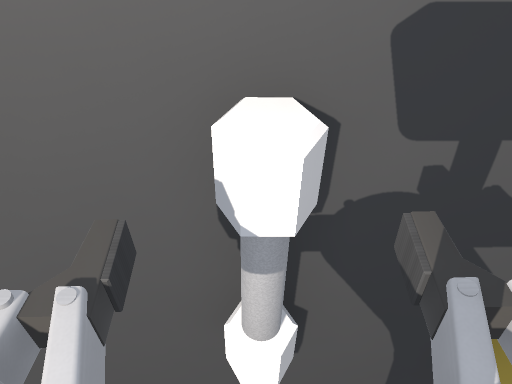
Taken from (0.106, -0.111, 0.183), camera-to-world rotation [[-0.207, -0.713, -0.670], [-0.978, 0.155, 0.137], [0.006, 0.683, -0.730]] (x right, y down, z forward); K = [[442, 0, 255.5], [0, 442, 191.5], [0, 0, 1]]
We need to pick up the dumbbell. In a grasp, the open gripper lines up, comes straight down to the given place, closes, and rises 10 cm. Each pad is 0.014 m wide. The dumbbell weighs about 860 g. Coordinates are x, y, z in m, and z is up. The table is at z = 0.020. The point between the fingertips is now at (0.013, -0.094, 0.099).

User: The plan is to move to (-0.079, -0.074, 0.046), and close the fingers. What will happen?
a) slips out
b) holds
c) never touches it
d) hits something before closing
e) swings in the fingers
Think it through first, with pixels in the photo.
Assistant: Open fingertips: (184, 280) and (331, 276)
Their height above the table: 0.026 m
Way in: clear.
The fingers overlap it by 0.006 m from their tips.
They meet a corner or a slope.
That's too steep for friction to hold.
Answer: a

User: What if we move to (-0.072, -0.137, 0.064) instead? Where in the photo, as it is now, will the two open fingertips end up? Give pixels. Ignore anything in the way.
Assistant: (306, 285) and (473, 281)

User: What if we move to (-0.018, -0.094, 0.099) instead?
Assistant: (168, 295) and (397, 290)
